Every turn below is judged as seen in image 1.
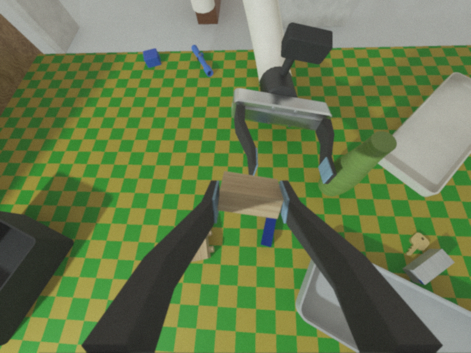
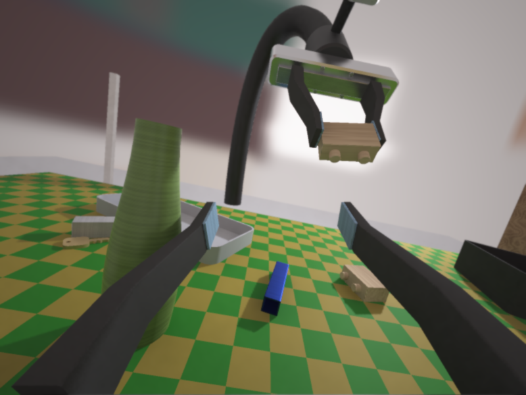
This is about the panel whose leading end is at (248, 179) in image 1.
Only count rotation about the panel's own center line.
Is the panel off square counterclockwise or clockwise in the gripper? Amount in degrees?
clockwise, 9°
